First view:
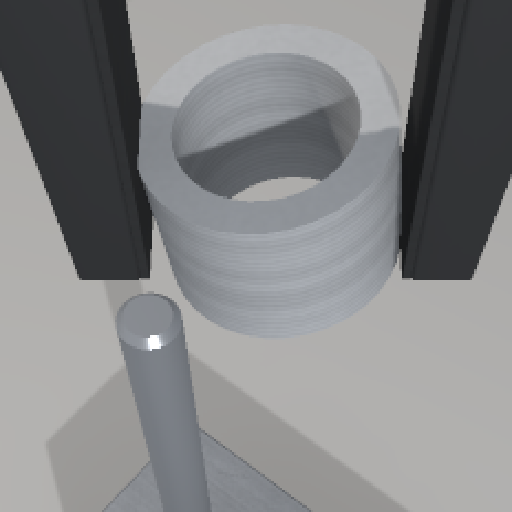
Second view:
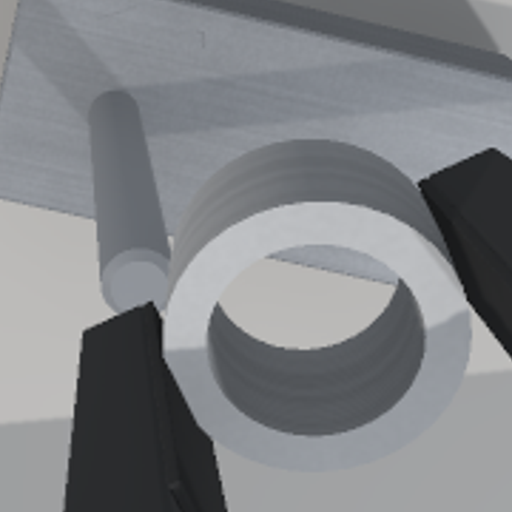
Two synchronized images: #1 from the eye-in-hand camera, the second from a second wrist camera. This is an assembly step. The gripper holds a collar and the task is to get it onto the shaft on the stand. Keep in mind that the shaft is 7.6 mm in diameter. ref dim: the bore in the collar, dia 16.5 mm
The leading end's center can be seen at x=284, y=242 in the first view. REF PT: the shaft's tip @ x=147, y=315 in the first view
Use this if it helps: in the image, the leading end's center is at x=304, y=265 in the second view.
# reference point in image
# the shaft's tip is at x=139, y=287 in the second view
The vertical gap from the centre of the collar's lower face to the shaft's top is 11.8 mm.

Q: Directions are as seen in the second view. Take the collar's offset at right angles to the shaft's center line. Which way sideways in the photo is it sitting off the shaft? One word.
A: right
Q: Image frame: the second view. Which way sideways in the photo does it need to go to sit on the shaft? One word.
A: left
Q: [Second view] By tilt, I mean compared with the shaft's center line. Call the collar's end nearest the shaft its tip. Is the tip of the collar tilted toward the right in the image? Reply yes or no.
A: yes
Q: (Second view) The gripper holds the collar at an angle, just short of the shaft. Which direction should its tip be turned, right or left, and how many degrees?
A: Left, 7 degrees
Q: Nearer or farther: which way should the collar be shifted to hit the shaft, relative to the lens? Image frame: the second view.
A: Farther
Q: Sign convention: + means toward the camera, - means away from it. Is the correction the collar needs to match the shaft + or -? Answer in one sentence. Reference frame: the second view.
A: The correction is -.
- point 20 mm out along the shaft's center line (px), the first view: x=120, y=184
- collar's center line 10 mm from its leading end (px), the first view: x=272, y=166
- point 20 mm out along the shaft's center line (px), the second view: x=153, y=380
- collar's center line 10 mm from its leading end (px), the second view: x=311, y=316
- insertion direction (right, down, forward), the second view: [-0.01, -0.39, 0.92]
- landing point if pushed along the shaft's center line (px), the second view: x=282, y=220
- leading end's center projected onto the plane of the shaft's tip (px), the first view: x=284, y=313
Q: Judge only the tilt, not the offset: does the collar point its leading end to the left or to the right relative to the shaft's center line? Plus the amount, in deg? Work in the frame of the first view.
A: right, 7°
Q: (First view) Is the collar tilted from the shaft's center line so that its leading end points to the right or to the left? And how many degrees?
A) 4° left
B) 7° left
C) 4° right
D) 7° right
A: D
